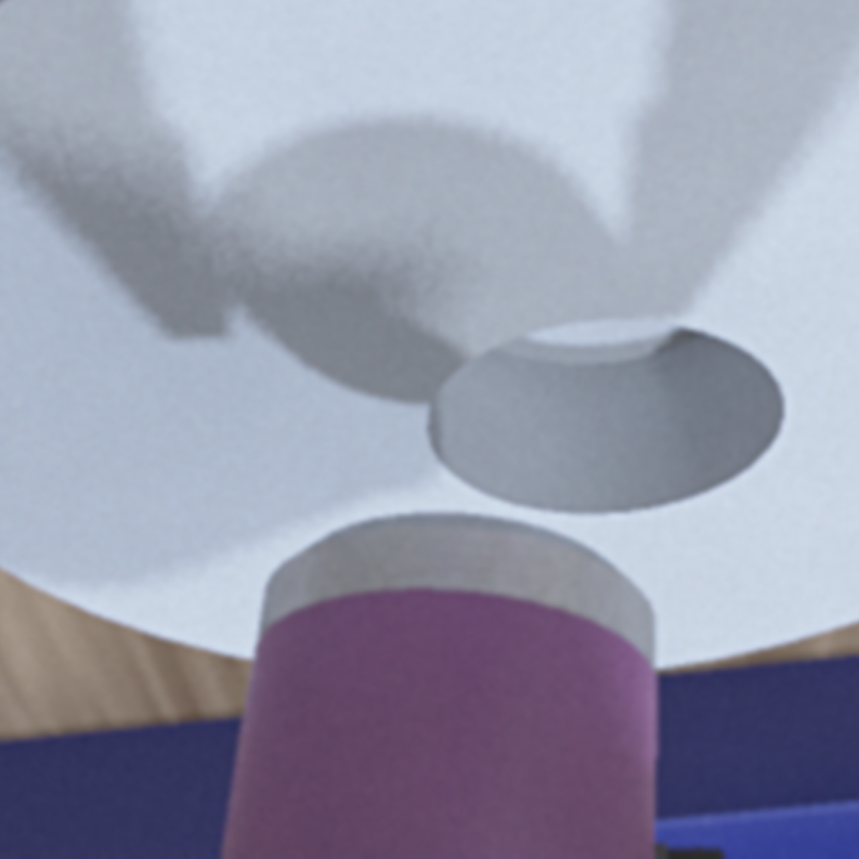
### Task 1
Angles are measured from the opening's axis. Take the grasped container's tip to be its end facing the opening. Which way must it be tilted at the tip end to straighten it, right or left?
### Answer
left

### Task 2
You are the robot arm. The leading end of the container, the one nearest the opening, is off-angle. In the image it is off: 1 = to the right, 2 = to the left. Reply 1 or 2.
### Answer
1

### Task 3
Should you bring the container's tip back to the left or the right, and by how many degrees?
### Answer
The left, 6°

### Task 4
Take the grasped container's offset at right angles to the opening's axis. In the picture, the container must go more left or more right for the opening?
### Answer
More right

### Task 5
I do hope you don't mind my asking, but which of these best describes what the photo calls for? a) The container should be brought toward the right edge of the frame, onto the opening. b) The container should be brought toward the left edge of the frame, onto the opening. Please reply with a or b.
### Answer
a

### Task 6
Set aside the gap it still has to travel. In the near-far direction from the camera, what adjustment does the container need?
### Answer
Move it farther from the camera.

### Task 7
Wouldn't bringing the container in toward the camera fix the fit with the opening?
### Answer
No

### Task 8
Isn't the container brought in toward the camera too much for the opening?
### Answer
Yes

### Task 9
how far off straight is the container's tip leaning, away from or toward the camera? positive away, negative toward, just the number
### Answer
-2°

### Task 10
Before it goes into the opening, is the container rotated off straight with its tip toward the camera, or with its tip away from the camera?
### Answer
It's rotated with its tip toward the camera.
